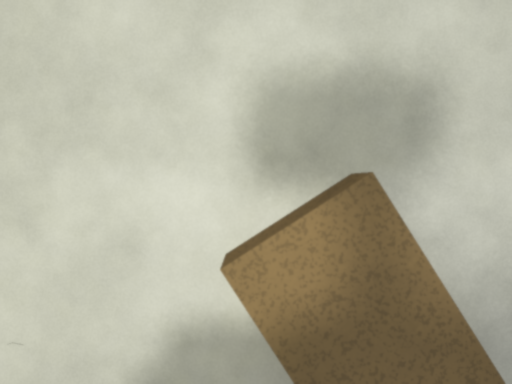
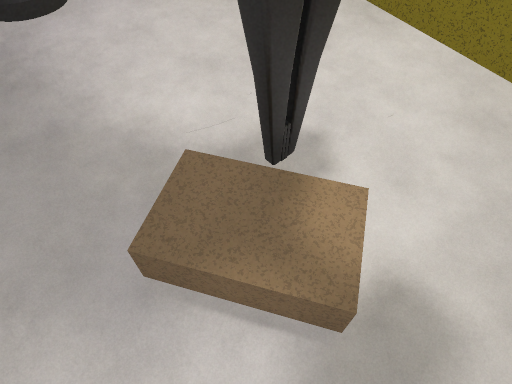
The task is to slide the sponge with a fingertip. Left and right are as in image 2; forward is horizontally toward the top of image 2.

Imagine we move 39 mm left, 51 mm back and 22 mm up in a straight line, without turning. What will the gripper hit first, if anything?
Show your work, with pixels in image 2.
Path of the gripper's tip: (279, 156) to (203, 202)
Height above the table: 20 mm to 42 mm
After 10 mm, a finger hits the sponge at (262, 166).
Answer: The sponge
